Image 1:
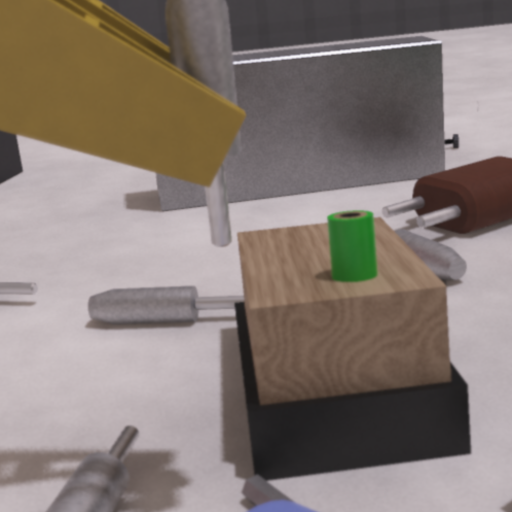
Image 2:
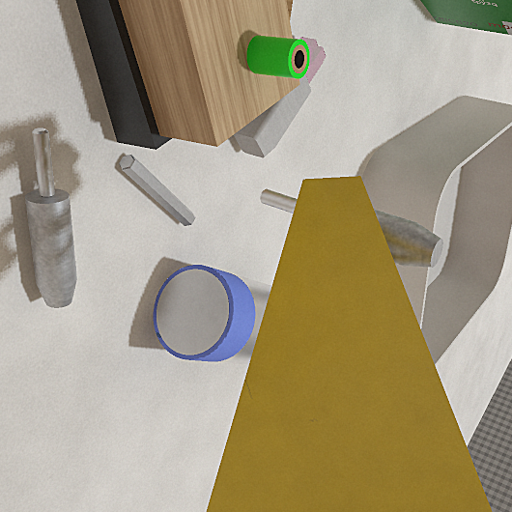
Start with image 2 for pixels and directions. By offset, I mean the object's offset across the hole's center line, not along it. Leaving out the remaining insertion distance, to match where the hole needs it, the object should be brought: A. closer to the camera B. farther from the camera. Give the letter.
B

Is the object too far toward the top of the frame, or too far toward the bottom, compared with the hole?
Too far toward the bottom

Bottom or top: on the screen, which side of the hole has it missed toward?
bottom

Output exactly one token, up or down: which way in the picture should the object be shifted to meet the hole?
up

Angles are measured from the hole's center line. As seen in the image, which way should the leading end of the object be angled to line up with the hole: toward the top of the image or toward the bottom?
bottom

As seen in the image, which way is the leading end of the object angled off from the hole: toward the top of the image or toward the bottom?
top

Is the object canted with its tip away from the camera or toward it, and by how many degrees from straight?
Tip toward the camera, 4°

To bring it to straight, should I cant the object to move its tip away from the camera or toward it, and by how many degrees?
Tip away from the camera, 4°

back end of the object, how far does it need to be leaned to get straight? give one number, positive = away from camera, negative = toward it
-4°
